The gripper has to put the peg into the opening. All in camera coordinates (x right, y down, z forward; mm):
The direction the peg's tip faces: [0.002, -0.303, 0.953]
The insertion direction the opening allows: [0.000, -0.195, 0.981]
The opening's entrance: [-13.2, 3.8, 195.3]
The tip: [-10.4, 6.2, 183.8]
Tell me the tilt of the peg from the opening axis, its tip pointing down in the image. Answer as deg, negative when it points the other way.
-6
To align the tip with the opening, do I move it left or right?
left
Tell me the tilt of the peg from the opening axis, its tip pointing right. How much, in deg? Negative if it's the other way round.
0
